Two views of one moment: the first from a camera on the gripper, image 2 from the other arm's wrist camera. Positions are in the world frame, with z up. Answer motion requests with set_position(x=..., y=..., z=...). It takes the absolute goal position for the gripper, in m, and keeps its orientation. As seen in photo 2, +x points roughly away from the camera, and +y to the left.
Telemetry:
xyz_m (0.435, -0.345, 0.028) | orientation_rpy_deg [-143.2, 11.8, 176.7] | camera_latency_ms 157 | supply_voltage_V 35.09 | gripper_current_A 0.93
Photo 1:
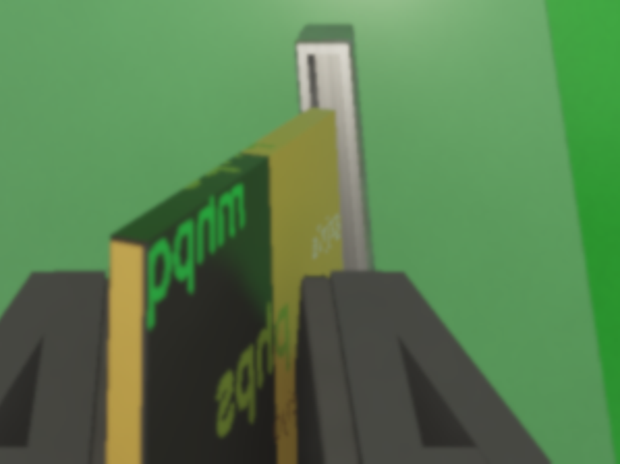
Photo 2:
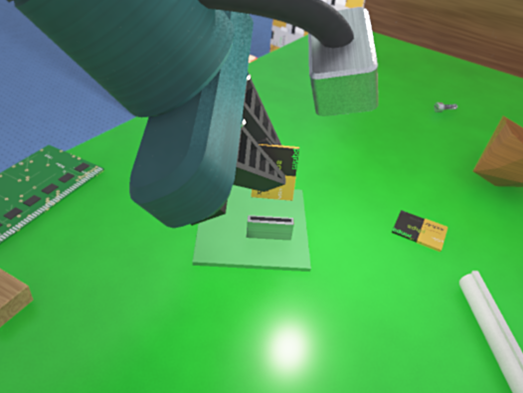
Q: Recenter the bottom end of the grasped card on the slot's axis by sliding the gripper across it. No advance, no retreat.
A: set_position(x=0.435, y=-0.346, z=0.028)

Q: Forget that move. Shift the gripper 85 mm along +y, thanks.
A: set_position(x=0.435, y=-0.260, z=0.028)
